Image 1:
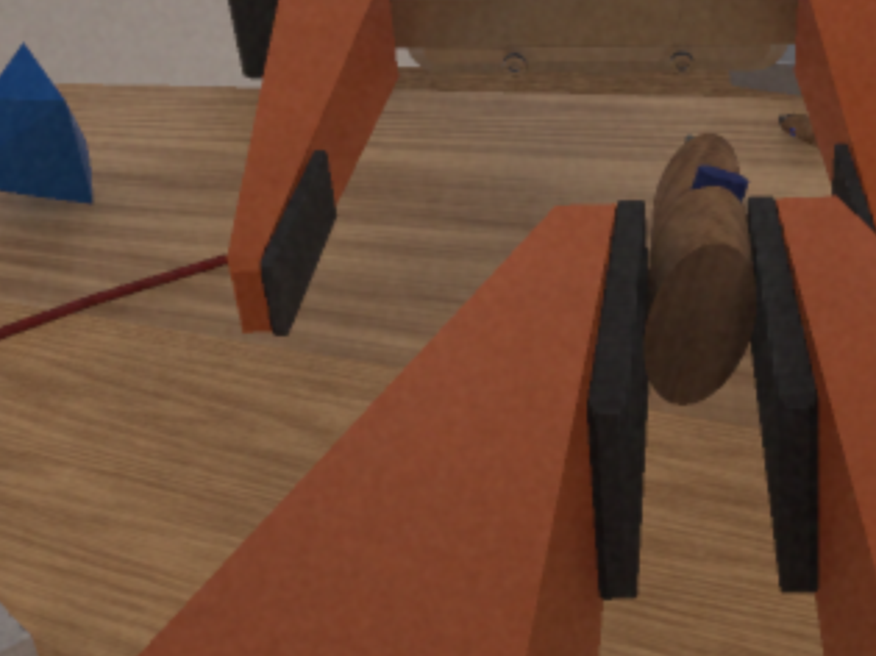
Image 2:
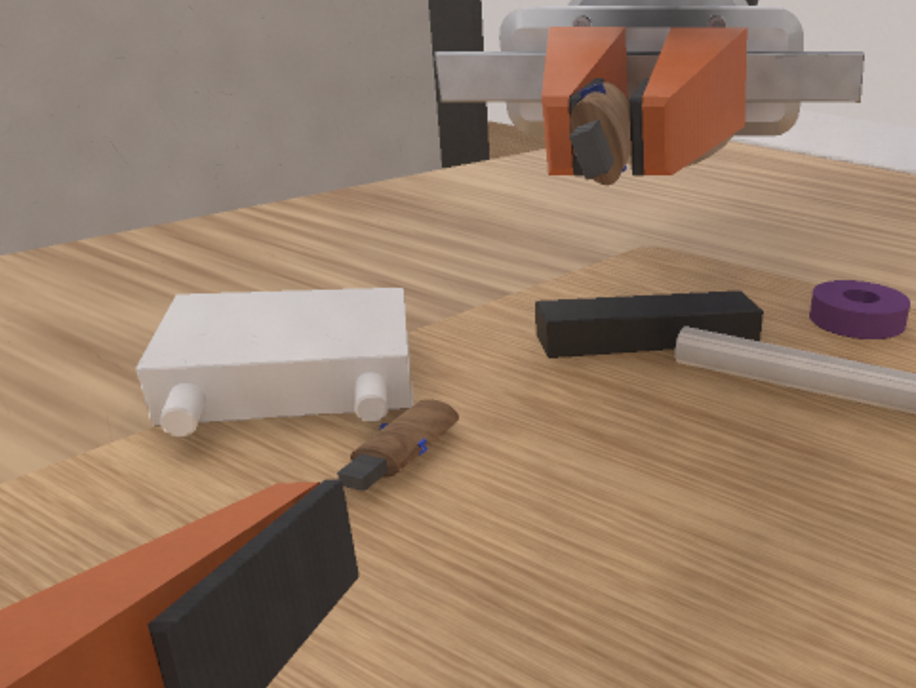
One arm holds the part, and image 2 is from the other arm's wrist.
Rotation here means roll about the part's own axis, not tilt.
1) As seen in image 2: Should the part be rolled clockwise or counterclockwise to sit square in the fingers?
Clockwise

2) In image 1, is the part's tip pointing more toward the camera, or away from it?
Away
